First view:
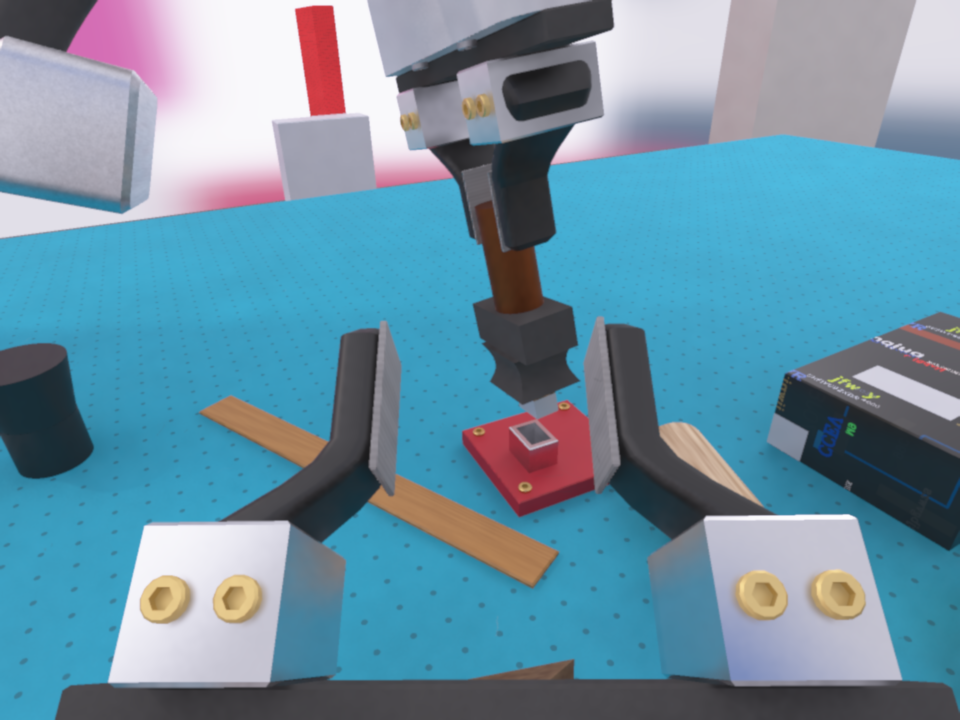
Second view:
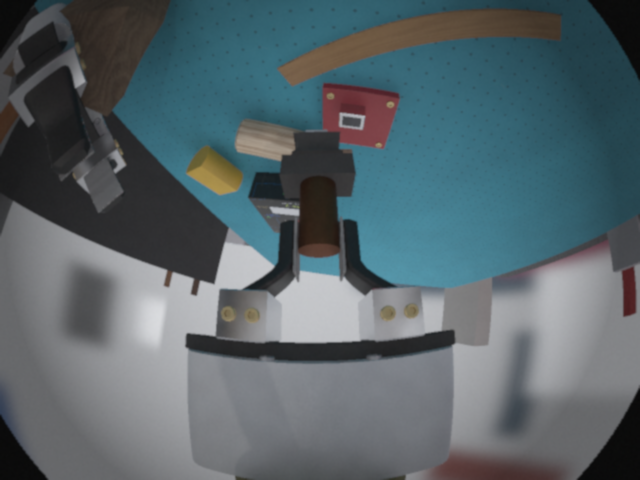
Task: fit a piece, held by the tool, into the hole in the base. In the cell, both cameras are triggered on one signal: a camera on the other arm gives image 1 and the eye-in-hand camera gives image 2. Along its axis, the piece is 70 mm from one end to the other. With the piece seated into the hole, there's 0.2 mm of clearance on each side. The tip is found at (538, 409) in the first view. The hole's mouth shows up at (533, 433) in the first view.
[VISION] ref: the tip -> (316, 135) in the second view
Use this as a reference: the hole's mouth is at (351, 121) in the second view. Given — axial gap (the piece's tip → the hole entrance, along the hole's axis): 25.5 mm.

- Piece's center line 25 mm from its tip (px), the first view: (526, 341)
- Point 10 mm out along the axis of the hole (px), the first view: (533, 411)
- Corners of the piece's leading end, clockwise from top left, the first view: (520, 407), (540, 399), (557, 410), (537, 419)
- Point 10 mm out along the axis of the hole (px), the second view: (350, 132)
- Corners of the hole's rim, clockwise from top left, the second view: (342, 115), (361, 118), (360, 127), (341, 125)
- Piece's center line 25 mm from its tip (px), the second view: (317, 166)
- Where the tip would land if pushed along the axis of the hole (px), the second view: (322, 107)
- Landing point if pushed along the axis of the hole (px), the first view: (536, 468)

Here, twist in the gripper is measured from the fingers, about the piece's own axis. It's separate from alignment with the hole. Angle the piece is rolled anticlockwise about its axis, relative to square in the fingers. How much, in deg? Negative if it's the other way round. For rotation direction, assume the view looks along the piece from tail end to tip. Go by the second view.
0.0

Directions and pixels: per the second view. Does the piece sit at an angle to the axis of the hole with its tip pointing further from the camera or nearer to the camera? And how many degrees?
7.7° further

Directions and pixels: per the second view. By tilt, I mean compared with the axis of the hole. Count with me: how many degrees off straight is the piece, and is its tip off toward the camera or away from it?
7.7 degrees, away from the camera.

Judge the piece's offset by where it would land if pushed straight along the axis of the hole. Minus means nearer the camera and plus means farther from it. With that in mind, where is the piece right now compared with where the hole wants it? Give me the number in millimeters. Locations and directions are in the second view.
-8.3 mm

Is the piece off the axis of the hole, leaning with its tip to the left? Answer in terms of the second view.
Yes

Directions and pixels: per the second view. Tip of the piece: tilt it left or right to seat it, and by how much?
Right by 9.2°

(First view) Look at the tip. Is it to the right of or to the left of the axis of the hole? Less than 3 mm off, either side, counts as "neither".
neither

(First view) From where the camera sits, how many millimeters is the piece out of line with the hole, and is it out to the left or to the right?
1.7 mm, to the right

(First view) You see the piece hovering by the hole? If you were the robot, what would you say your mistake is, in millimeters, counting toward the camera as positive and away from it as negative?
+21.3 mm

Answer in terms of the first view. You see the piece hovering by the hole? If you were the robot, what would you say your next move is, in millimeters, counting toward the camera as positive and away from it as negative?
-21.3 mm

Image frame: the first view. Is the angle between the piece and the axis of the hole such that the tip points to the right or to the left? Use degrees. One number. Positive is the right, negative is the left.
11.0

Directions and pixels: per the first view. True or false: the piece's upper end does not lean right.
true
